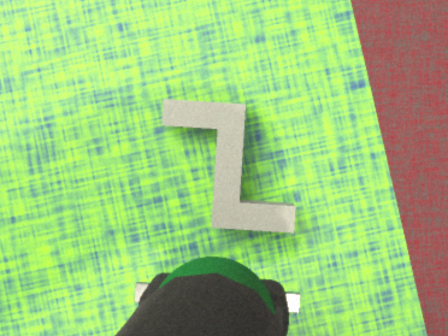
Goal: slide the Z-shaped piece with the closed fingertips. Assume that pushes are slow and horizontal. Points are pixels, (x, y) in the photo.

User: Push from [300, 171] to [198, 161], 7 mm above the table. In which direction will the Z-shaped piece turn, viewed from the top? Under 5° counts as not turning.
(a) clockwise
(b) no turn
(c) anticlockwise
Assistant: b
